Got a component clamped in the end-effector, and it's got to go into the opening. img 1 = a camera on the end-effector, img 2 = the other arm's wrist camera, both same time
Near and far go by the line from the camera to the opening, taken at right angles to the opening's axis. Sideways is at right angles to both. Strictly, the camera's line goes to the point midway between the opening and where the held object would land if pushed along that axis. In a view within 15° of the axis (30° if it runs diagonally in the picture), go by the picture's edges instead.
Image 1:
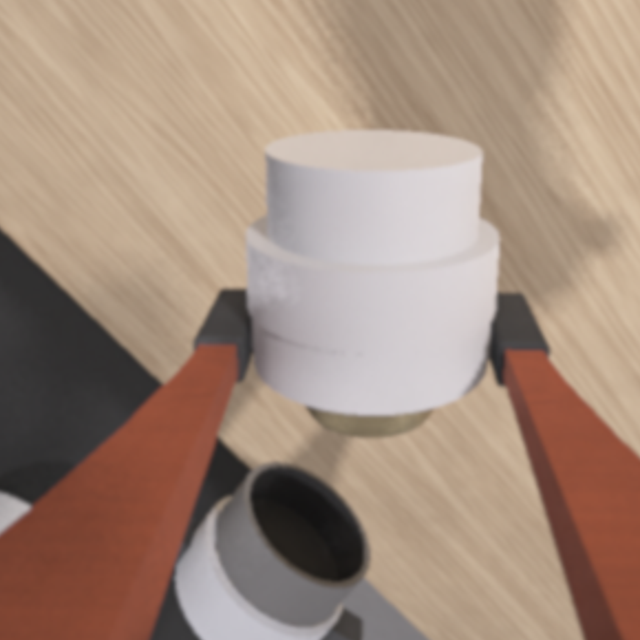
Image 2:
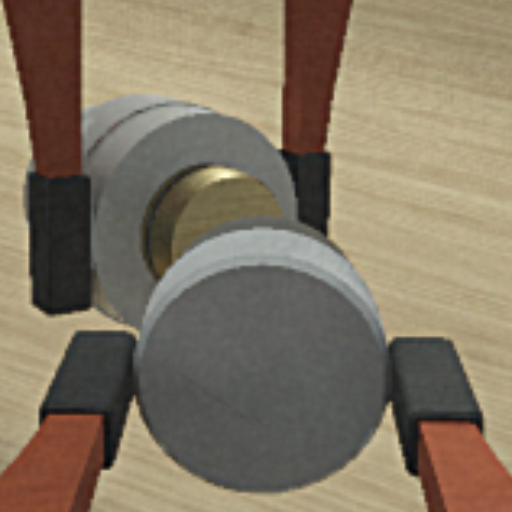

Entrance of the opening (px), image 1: (308, 520)
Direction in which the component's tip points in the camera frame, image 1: [-0.01, 0.96, 0.28]

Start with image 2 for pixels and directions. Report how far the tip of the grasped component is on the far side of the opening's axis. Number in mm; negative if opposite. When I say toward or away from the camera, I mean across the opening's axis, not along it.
-2

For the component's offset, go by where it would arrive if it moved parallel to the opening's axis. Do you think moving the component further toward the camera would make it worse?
Yes
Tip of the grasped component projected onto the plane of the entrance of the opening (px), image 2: (223, 300)

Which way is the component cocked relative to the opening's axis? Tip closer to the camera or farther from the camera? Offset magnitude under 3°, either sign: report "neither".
Closer

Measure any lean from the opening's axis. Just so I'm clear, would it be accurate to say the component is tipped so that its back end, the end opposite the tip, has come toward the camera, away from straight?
No
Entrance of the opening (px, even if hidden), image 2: (263, 314)
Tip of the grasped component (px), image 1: (369, 404)
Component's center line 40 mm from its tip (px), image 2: (121, 198)
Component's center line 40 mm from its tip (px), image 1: (372, 190)
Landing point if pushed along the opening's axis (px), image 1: (282, 512)
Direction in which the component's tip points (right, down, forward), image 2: [0.54, 0.22, -0.81]
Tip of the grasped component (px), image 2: (230, 242)
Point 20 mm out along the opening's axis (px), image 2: (263, 271)
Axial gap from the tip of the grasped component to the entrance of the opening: 29 mm

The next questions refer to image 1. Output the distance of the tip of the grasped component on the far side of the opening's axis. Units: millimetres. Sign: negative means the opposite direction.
-4

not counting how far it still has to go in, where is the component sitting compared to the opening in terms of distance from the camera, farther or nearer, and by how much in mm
nearer, 4 mm
